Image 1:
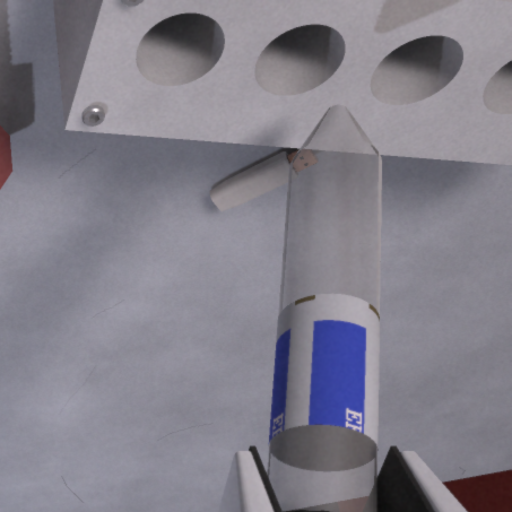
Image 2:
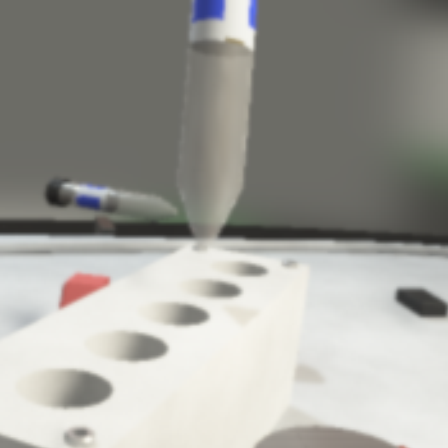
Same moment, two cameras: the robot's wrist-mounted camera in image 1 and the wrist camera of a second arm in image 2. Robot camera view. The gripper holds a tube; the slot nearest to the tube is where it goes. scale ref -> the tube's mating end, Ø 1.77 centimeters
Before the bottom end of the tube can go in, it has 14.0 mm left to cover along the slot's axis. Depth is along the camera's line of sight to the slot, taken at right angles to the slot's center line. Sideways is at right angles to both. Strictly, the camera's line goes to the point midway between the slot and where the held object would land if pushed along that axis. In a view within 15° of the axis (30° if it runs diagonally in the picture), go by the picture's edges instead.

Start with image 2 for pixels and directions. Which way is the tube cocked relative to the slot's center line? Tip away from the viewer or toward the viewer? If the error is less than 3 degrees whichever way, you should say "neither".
toward

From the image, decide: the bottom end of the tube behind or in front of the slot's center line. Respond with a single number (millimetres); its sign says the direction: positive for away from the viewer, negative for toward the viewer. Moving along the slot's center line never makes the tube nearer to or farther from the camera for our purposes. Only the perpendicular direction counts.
-5

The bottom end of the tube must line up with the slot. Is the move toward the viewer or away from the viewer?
away

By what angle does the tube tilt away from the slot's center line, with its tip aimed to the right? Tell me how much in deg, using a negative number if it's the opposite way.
-1

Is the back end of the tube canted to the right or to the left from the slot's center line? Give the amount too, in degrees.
right, 1 degree
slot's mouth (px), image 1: [299, 61]
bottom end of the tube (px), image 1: [337, 112]
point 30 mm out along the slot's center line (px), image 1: [326, 162]
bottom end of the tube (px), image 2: [203, 243]
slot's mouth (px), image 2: [210, 288]
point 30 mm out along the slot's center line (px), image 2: [219, 183]
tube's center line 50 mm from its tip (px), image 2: [219, 63]
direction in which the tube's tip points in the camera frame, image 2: [-0.09, 0.99, 0.11]
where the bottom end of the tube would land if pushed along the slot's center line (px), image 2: [199, 292]
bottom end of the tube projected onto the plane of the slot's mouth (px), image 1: [324, 67]
